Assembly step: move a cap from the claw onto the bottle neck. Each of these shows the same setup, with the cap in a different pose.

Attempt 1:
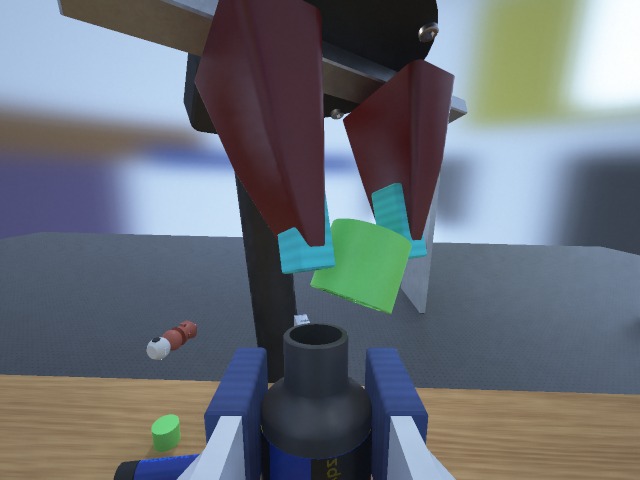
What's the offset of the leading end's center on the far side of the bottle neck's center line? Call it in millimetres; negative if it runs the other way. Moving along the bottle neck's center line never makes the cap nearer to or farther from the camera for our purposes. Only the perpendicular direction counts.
+7.2
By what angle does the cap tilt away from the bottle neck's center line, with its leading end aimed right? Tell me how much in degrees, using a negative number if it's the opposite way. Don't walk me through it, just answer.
-19

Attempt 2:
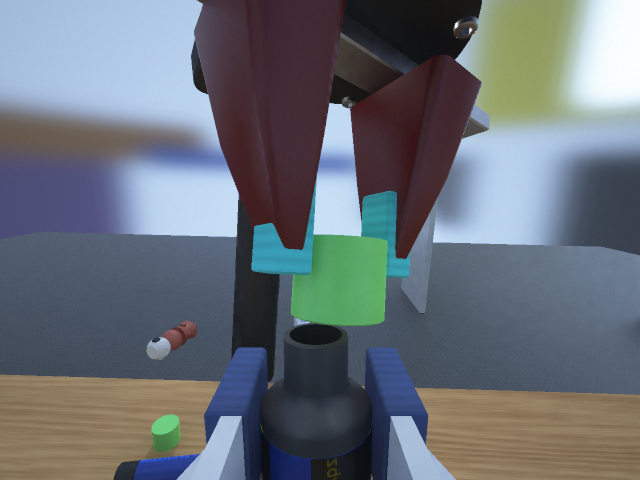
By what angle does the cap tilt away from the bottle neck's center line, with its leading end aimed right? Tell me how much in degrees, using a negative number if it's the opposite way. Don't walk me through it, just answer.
-3

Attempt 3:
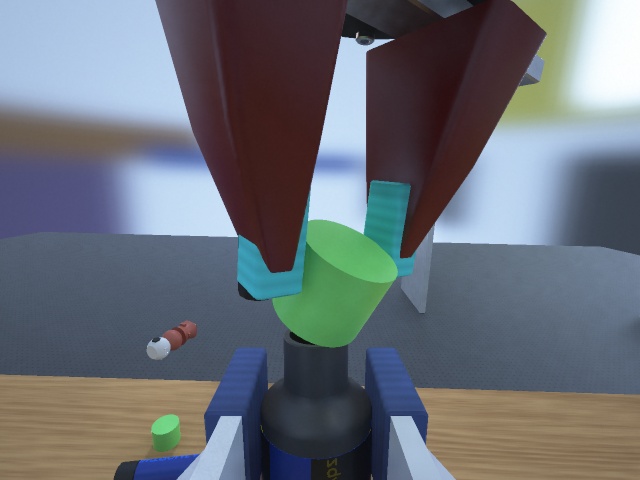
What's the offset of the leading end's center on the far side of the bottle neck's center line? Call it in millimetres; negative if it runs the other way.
-0.2
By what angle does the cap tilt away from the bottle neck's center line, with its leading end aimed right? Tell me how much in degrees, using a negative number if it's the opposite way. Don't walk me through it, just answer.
-24

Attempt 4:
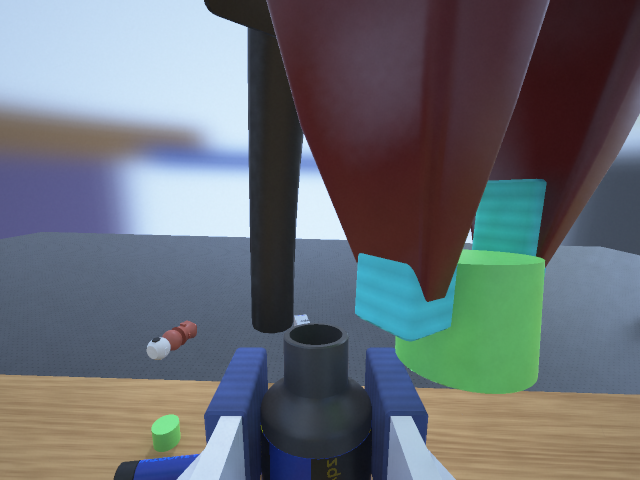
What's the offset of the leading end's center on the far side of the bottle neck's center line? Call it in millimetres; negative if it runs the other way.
-12.1
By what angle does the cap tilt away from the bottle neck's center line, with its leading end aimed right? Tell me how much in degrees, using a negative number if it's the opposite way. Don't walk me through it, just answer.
0

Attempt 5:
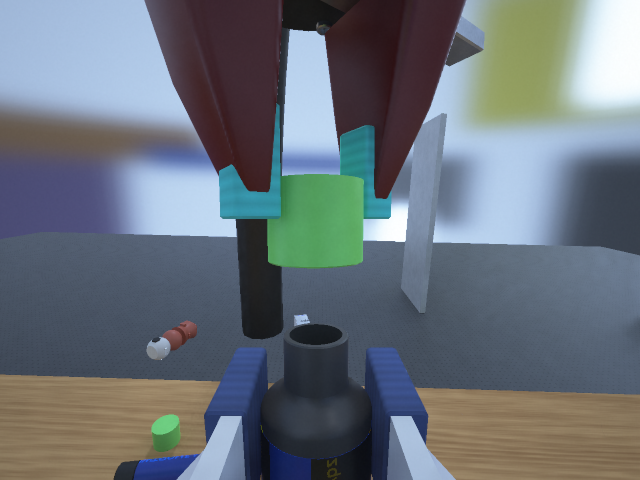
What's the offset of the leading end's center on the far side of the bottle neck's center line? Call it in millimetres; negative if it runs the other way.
0.0
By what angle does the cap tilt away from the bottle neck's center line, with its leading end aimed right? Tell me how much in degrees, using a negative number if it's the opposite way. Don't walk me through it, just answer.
0

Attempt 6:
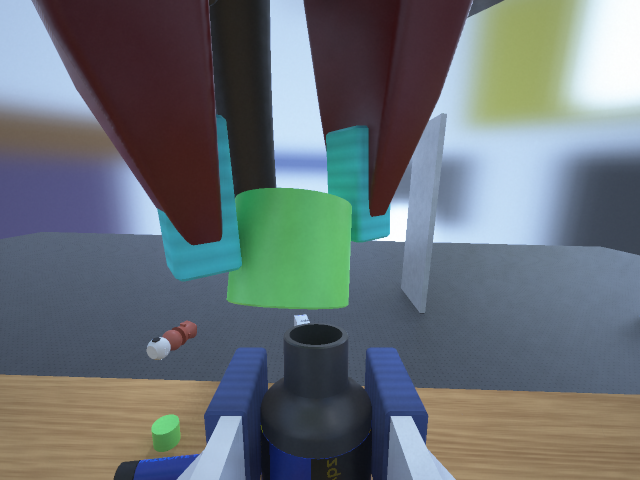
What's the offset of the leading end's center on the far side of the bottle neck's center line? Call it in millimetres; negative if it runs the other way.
-14.5
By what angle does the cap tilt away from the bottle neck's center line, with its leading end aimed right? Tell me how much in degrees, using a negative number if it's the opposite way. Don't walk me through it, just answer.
-4
